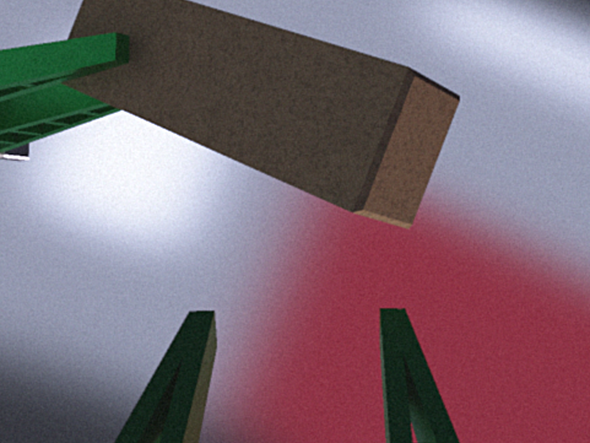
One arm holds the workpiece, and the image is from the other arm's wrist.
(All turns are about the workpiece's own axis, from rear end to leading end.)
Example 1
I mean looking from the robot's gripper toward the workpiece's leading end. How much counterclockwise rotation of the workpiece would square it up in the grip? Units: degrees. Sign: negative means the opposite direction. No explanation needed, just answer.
-7
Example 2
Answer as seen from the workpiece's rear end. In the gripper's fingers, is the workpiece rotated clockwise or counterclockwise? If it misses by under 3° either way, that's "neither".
counterclockwise
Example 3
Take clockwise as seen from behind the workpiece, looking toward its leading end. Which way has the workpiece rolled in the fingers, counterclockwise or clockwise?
counterclockwise
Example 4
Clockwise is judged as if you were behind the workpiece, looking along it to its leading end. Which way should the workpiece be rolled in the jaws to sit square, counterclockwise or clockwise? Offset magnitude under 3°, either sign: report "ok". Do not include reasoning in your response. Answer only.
clockwise
